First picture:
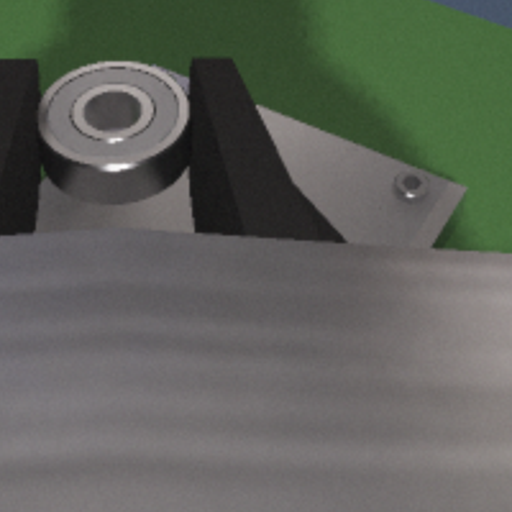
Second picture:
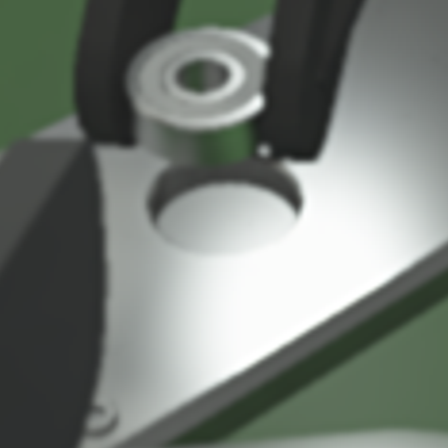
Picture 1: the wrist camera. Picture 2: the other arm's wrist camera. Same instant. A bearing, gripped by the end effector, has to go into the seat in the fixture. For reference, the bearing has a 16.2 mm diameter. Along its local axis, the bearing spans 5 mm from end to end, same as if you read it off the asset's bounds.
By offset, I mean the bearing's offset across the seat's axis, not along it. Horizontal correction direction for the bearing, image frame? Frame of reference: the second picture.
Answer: right
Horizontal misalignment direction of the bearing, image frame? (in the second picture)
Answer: left
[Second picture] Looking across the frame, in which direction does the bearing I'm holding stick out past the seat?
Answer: To the left.
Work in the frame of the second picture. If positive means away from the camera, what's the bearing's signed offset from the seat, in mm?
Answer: -6.2 mm
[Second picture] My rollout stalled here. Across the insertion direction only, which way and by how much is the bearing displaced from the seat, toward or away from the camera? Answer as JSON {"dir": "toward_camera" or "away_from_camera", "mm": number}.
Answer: {"dir": "toward_camera", "mm": 6.2}
